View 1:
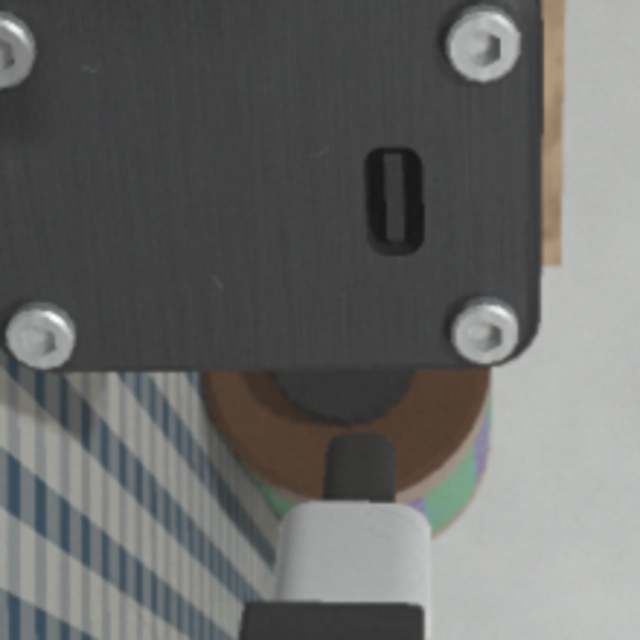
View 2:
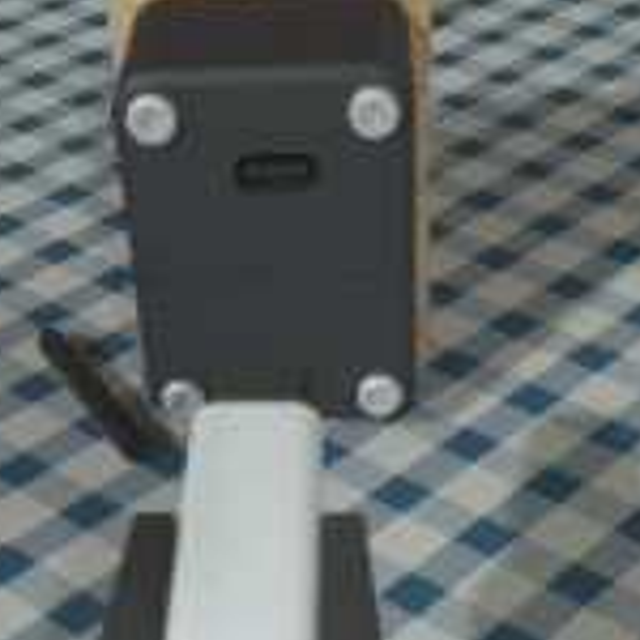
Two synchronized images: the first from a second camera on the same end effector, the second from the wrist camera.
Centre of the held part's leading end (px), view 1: (361, 490)
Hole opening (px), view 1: (394, 202)
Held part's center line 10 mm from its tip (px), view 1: (356, 565)
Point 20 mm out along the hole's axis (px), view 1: (388, 307)
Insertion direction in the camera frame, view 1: [0.00, -0.65, 0.76]
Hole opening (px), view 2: (275, 173)
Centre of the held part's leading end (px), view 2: (262, 385)
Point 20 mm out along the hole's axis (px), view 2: (270, 246)
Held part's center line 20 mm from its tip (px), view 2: (254, 495)
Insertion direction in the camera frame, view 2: [0.00, -0.65, 0.76]
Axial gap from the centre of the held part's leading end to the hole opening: 49 mm
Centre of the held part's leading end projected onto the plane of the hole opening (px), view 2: (275, 183)
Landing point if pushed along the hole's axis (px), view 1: (379, 201)

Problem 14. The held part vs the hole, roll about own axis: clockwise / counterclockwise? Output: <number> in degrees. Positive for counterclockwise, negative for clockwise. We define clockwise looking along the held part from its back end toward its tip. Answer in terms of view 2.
-2

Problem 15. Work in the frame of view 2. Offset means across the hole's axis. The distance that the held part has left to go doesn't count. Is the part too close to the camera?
No.

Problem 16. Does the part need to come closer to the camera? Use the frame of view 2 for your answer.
Yes.

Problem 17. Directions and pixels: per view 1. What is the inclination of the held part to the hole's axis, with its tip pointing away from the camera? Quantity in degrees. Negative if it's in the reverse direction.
0
